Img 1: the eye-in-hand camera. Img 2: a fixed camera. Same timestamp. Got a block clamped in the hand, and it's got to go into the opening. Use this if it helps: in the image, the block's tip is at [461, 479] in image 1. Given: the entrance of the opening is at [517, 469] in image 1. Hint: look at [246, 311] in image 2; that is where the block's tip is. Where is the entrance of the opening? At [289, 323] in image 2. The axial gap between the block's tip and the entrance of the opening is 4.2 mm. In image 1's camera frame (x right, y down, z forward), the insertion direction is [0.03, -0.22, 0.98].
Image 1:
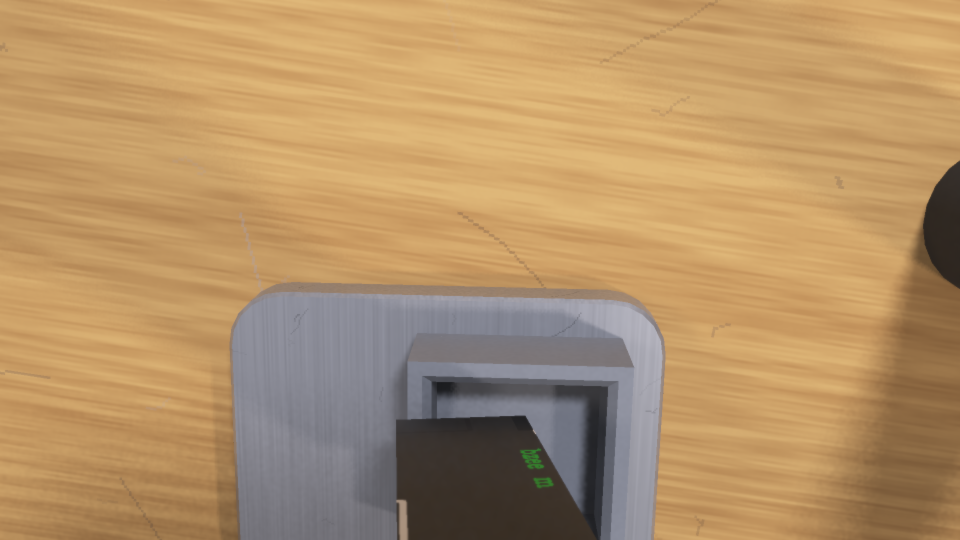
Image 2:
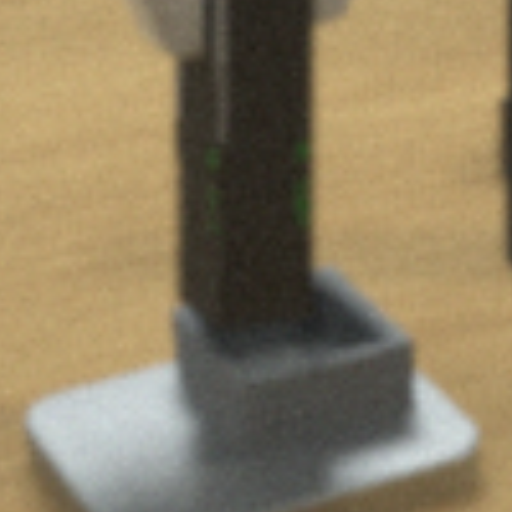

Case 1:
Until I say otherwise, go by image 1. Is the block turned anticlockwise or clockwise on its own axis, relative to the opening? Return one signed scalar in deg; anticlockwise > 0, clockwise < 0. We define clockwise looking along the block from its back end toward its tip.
+1

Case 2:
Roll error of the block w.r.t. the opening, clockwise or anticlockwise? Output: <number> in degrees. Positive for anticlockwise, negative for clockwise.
+1

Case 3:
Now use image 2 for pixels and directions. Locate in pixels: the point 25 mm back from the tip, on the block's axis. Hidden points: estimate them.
[244, 162]

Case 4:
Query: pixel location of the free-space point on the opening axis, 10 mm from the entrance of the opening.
[285, 269]

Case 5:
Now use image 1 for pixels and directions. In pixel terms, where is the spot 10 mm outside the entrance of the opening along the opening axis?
[518, 504]

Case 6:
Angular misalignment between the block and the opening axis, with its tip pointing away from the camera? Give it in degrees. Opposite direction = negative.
+8

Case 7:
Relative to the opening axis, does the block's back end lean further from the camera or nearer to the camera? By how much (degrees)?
8° nearer

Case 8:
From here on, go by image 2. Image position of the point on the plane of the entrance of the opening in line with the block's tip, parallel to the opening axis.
[247, 334]

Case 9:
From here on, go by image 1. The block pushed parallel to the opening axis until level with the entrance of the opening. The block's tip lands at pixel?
[463, 465]

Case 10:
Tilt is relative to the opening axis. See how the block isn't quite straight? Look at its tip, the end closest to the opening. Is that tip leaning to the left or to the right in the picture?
Left

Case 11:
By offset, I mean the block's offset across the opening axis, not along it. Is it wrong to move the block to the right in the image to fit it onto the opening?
No

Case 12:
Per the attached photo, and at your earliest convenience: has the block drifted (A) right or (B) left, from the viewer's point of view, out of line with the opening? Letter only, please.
B

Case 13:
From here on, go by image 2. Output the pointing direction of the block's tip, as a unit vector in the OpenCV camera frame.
[0.02, 0.97, 0.25]

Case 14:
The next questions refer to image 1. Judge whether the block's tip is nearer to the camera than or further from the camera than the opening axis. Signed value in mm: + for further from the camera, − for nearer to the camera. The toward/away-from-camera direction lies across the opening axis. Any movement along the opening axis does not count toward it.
0

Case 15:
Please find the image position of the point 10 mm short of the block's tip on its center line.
[467, 505]

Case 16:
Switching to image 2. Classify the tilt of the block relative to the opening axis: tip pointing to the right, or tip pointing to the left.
left
